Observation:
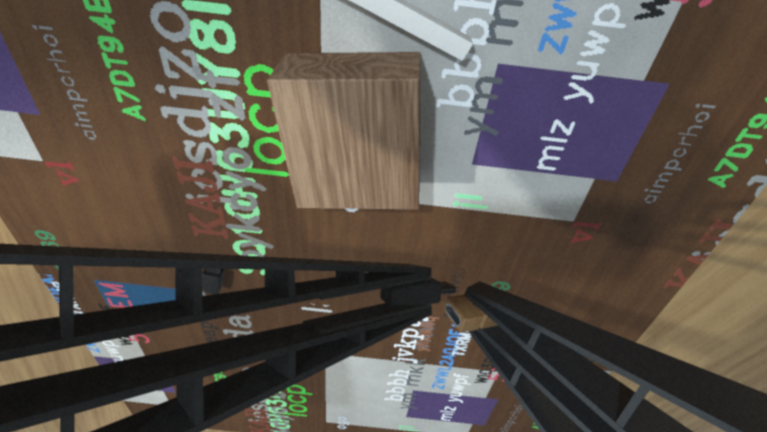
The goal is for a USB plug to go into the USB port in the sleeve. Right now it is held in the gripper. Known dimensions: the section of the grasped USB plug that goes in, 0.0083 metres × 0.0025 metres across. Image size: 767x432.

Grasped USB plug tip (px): [450, 287]
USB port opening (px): [452, 314]
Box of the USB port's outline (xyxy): [446, 304, 460, 325]
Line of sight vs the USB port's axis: 56 degrees
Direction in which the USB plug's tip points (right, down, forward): [0.90, 0.02, 0.44]
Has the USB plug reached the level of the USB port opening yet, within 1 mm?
Yes
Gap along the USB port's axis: 0.03 cm
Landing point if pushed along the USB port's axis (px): [450, 286]
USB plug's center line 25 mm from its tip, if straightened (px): [387, 295]
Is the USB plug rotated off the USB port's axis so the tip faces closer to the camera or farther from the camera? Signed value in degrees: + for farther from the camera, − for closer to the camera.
-1
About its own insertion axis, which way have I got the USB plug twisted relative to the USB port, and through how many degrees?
Counterclockwise, through 24 degrees.
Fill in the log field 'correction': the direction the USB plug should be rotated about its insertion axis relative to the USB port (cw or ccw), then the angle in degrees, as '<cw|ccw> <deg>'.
cw 24
